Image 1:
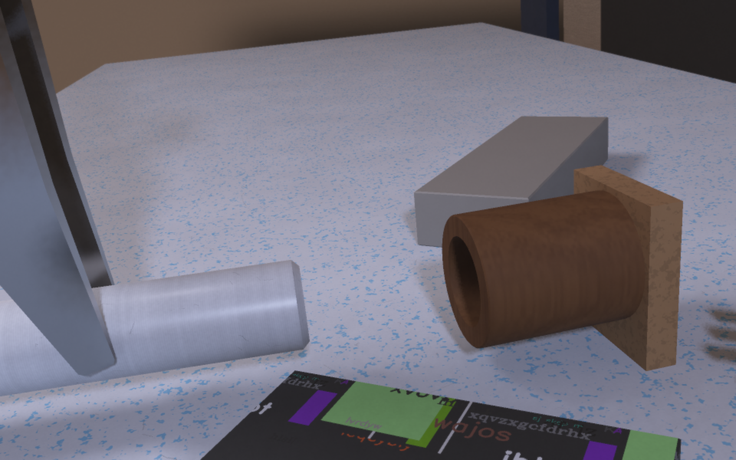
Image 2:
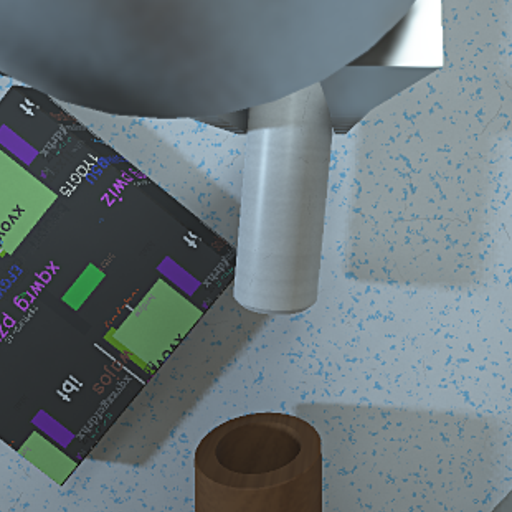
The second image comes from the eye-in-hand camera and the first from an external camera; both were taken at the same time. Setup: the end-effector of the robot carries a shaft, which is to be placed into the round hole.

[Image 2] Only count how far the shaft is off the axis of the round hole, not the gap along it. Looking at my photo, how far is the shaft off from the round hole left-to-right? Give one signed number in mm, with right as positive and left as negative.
+5 mm
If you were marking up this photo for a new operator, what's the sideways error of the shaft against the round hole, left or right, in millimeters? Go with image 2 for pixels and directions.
Right, 5 mm
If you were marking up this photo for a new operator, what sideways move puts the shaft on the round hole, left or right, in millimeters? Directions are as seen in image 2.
Left, 5 mm
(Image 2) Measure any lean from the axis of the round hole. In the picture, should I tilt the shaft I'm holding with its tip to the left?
No
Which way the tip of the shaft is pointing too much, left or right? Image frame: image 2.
It points too much to the left.
